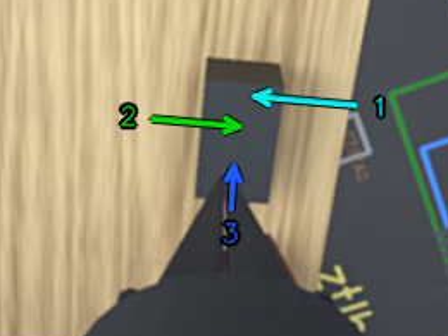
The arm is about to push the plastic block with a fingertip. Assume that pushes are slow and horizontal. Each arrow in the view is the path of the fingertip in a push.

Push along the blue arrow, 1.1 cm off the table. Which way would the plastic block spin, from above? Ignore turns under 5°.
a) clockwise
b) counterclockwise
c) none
c

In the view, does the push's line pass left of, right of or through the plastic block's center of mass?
Through it

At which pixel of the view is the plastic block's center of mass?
[237, 129]

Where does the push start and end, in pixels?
From [231, 209] to [233, 166]
